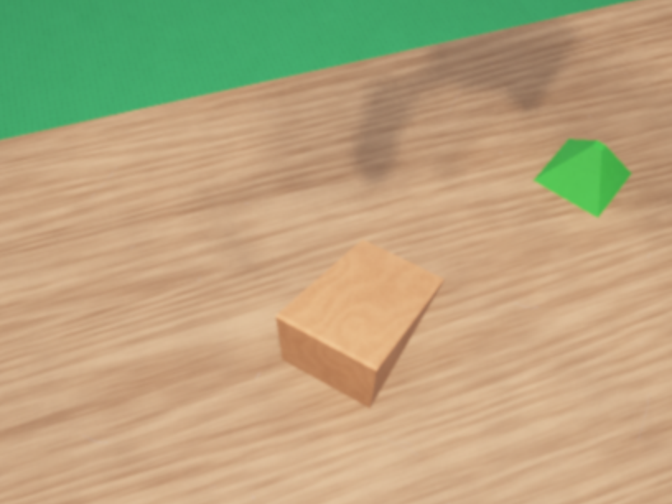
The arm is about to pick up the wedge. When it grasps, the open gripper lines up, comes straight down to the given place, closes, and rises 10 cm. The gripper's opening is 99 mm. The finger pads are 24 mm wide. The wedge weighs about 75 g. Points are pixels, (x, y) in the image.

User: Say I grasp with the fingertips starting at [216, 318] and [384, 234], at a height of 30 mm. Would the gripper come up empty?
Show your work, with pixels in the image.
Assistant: Way in: clear.
The fingers overlap it by 7 mm from their tips.
They meet a corner or a slope.
That's too steep for friction to hold.
Answer: Yes
